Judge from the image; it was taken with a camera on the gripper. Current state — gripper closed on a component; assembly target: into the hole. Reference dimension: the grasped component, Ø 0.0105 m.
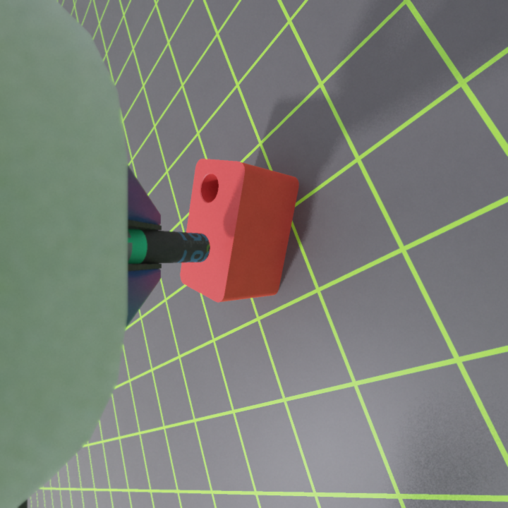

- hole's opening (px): (208, 188)
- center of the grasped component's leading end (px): (201, 247)
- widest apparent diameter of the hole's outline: 29 px
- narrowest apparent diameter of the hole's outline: 17 px
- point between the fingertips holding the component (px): (150, 247)
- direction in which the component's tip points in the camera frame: [0.64, 0.00, 0.77]
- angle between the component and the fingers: 29 degrees
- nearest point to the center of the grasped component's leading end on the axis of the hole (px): (187, 184)
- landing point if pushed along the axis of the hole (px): (222, 248)
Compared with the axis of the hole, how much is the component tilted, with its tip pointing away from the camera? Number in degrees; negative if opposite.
5
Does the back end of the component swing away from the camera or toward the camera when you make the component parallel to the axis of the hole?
away
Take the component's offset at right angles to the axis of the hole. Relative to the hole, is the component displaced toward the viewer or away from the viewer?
Toward the viewer
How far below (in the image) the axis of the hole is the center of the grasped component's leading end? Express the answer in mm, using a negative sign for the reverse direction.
23
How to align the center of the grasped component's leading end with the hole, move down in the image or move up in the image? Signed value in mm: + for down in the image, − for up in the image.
-23
